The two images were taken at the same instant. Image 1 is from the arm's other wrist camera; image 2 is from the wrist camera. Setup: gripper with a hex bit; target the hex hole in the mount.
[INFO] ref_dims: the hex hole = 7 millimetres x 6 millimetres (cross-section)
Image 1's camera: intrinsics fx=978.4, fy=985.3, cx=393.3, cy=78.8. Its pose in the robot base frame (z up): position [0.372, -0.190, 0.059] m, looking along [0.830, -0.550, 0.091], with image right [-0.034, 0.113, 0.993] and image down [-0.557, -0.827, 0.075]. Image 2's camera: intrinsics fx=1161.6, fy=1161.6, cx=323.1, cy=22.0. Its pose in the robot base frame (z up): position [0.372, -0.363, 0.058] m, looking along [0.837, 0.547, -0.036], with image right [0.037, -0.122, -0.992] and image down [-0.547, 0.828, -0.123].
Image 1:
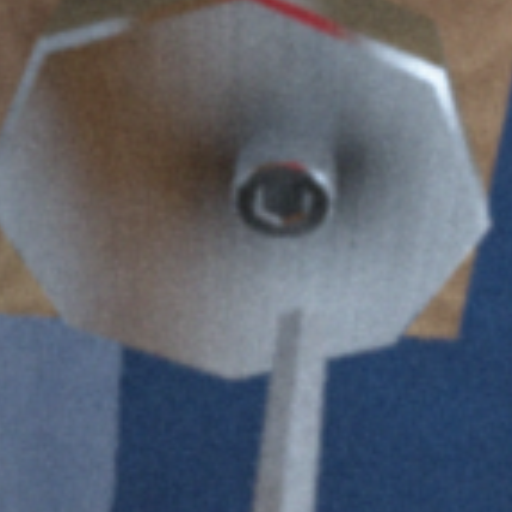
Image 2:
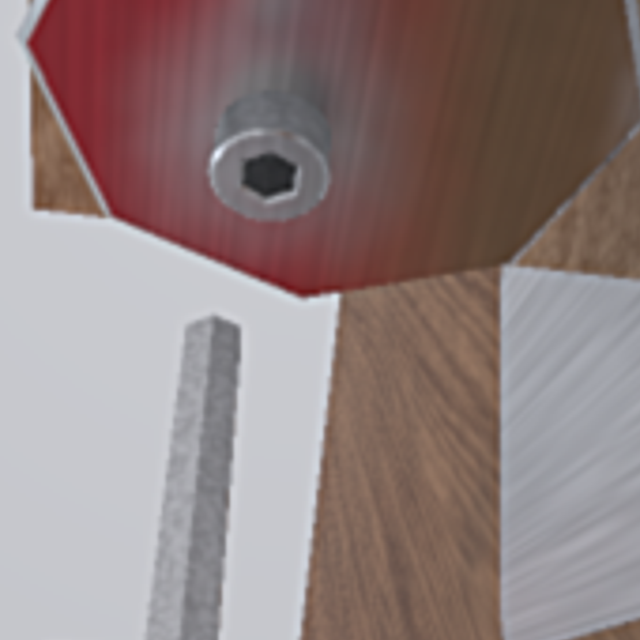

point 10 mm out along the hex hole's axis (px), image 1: [278, 256]
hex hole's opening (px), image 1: [282, 203]
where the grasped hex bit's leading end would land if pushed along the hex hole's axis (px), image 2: [236, 184]
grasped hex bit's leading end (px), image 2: [214, 333]
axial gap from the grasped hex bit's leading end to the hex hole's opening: 22 mm
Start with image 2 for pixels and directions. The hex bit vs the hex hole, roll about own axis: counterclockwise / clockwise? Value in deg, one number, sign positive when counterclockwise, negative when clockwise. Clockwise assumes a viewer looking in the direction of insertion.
4
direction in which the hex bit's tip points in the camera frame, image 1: [0.00, -0.55, 0.83]
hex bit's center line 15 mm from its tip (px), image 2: [200, 468]
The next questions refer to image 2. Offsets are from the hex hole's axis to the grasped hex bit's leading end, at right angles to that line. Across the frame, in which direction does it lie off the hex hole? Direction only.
left
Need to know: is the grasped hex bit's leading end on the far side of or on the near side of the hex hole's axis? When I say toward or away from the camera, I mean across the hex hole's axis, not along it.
far side
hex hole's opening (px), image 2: [269, 178]
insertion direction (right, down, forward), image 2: [0.04, -0.55, 0.84]
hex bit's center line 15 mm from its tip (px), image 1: [291, 437]
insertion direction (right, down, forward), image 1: [-0.03, -0.56, 0.83]
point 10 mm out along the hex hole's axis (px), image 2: [261, 241]
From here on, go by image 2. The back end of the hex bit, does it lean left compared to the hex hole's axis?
no
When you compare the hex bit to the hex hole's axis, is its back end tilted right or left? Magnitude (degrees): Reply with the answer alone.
2° right
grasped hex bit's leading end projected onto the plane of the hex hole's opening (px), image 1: [310, 196]
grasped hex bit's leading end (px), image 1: [303, 323]
